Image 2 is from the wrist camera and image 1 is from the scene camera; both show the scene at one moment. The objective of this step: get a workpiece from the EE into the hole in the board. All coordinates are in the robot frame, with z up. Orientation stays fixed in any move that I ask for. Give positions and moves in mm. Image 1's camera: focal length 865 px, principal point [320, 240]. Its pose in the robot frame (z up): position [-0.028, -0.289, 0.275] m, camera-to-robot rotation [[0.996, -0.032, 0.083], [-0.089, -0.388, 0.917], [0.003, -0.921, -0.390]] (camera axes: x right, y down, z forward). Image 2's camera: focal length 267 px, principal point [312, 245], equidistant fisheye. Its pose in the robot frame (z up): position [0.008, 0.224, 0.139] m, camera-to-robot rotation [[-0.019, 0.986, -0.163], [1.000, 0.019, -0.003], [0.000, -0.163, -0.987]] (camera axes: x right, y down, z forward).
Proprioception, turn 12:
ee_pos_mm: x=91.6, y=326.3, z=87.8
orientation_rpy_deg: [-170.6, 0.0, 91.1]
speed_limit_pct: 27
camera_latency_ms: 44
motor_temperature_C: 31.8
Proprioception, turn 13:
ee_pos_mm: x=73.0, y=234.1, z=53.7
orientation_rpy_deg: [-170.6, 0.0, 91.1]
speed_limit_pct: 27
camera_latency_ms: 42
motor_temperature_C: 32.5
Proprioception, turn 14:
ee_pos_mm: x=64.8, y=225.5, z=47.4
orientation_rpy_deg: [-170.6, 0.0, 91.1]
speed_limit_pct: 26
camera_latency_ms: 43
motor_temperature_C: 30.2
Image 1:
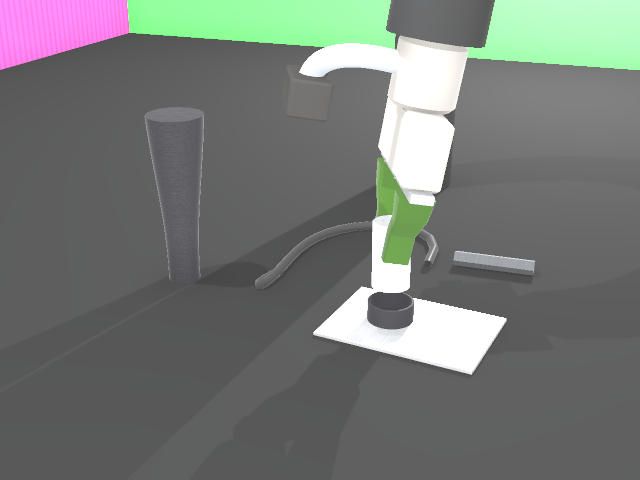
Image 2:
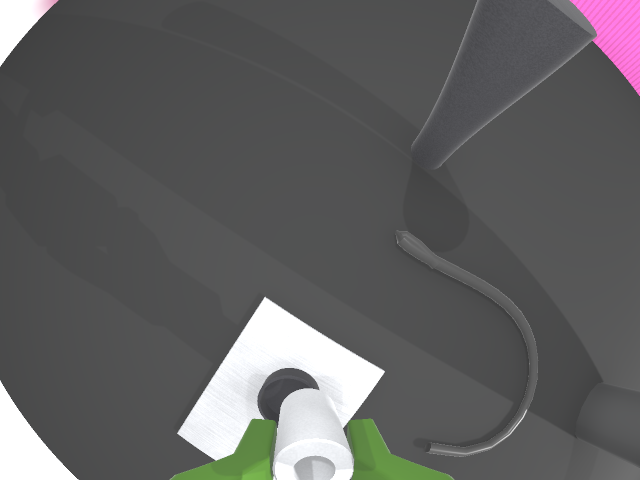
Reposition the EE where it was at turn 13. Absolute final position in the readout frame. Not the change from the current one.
x=73.0, y=234.1, z=53.7
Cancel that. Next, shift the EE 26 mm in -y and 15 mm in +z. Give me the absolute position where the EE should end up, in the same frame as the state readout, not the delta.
x=64.8, y=199.5, z=62.4
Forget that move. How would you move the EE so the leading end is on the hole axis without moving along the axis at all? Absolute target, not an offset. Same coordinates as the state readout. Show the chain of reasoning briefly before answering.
Now at x=64.8, y=225.5, z=47.4
Move by x=-1.1, y=-9.3, z=0.0
x: 64.8 - 1.1 = 63.7
y: 225.5 - 9.3 = 216.2
z: 47.4 + 0.0 = 47.4
Answer: x=63.7, y=216.2, z=47.4
